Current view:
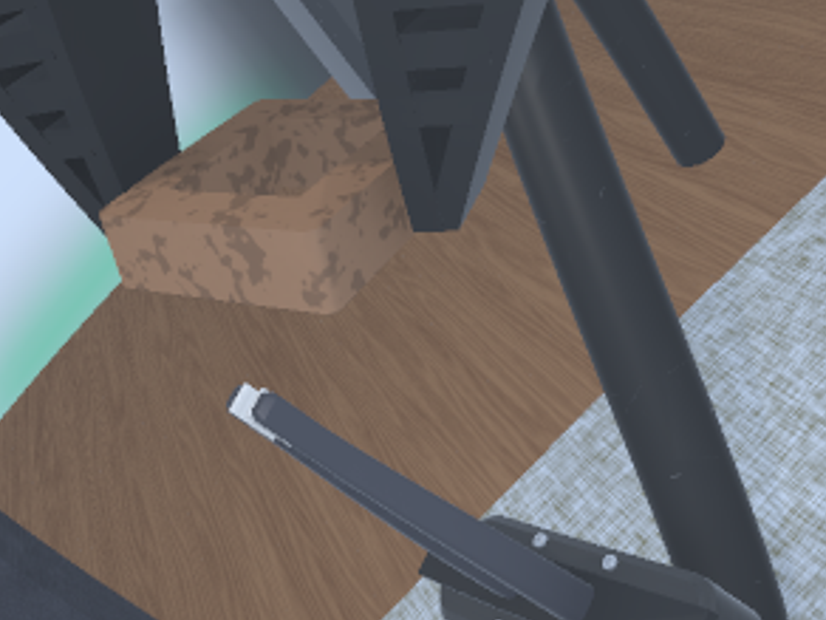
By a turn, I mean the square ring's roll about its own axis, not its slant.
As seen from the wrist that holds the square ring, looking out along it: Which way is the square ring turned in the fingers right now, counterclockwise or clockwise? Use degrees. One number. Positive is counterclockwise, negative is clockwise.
-12

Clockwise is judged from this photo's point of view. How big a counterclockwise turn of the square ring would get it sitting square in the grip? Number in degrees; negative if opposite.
12
